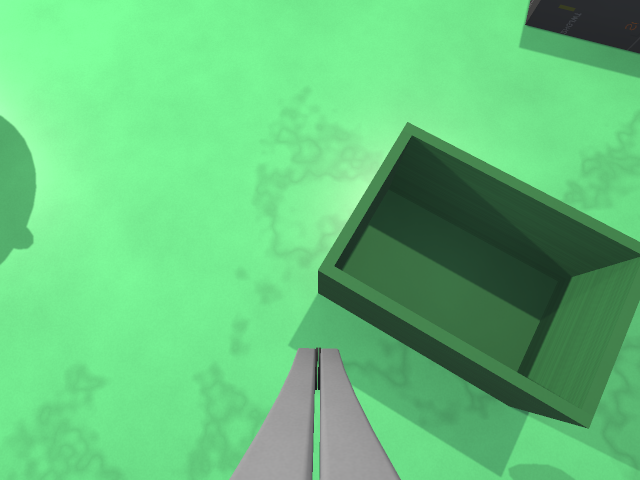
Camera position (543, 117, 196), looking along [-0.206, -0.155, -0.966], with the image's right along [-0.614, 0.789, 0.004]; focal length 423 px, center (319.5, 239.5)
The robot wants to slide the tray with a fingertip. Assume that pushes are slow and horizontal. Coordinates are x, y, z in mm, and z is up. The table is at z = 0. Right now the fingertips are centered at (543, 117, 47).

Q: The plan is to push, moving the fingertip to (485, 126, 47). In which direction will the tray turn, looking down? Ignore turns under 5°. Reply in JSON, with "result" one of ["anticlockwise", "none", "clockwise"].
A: {"result": "clockwise"}

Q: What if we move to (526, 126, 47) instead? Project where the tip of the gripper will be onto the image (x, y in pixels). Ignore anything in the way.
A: (368, 330)
